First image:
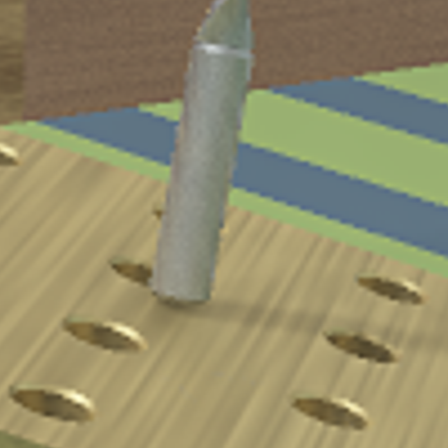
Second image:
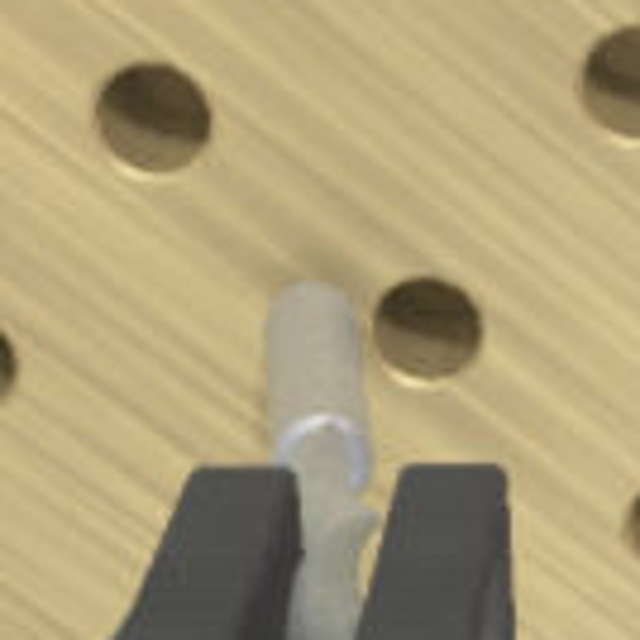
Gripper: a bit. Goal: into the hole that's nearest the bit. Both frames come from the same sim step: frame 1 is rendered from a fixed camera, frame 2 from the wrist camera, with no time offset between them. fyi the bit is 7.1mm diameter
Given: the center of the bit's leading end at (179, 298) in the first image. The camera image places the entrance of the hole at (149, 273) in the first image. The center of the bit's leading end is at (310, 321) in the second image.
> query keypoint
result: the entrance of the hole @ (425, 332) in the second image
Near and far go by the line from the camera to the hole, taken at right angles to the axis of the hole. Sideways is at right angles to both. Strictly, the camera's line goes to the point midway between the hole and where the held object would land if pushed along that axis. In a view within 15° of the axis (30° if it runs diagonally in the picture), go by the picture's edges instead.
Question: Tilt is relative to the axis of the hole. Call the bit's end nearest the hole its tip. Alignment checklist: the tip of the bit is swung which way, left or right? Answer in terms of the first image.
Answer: right
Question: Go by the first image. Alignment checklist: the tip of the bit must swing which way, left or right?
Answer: left
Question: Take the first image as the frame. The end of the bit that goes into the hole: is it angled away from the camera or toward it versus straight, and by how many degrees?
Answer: Toward the camera, 7°
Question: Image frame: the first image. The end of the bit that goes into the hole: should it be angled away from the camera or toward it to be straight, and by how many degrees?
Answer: Away from the camera, 7°
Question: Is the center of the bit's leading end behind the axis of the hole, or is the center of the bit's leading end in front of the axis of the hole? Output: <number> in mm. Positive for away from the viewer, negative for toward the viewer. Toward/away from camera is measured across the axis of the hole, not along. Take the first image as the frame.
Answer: -8.0
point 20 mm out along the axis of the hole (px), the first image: (195, 113)
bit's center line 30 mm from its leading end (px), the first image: (225, 40)
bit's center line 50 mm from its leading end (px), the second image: (335, 593)
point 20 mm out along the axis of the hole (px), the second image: (398, 432)
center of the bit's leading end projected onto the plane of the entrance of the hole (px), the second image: (311, 318)
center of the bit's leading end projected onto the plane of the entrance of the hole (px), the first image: (177, 303)
